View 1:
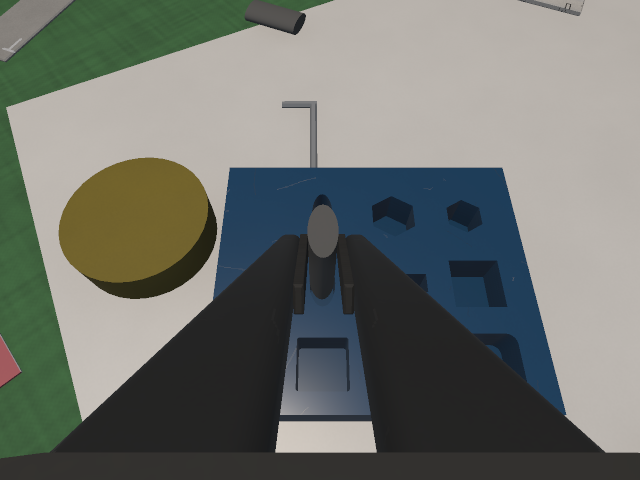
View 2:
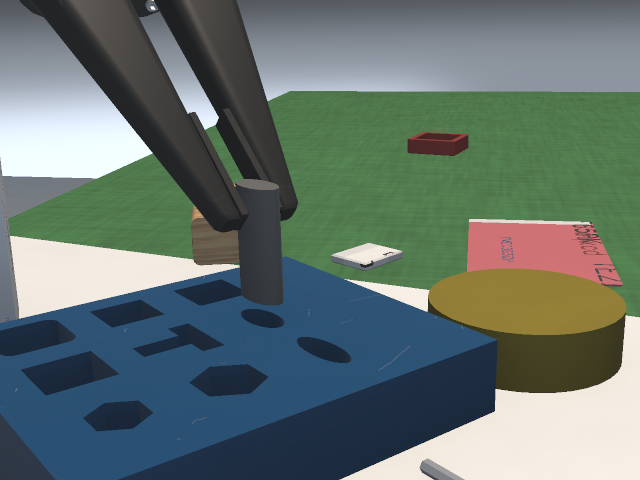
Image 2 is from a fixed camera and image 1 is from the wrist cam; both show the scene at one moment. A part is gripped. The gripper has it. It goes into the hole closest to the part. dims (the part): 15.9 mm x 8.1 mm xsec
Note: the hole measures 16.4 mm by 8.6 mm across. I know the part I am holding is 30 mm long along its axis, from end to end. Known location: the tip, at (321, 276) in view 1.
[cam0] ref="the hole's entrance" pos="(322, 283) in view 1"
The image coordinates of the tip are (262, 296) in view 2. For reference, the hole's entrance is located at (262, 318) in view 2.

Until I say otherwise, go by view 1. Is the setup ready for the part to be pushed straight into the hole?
Yes. It's lined up and straight, so guide it straight in.
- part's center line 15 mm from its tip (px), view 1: (322, 255)
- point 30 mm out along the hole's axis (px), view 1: (323, 240)
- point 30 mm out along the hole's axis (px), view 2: (257, 206)
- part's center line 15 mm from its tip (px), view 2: (259, 241)
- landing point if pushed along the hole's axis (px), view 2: (262, 317)
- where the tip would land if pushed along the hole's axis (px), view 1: (321, 283)
